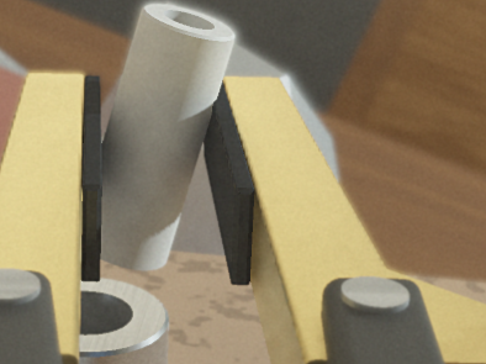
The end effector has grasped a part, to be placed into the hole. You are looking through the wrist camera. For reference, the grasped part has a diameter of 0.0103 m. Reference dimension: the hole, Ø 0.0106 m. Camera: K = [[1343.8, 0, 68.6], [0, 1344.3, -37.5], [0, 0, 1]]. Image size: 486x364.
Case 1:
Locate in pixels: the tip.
(121, 246)
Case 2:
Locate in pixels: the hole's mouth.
(85, 312)
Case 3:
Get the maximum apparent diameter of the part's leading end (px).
95 px
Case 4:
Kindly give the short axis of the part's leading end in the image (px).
38 px
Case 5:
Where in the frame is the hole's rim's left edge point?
(37, 310)
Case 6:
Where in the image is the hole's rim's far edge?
(86, 290)
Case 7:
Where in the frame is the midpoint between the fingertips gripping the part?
(152, 115)
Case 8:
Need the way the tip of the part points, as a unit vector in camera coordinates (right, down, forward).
[-0.26, 0.94, 0.22]
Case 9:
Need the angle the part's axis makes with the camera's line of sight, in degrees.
66°
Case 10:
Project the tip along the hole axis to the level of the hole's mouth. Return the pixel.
(119, 316)
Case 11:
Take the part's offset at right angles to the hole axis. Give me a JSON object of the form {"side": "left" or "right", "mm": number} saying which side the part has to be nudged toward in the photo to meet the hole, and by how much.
{"side": "left", "mm": 3.8}
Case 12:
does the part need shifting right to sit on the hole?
no
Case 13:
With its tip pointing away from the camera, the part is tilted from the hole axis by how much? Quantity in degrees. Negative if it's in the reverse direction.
+1
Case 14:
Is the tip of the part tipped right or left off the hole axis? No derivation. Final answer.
left
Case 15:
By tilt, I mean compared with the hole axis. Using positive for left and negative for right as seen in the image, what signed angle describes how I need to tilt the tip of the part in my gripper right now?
-14°
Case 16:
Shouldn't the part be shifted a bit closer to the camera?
No
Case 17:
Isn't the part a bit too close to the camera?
Yes
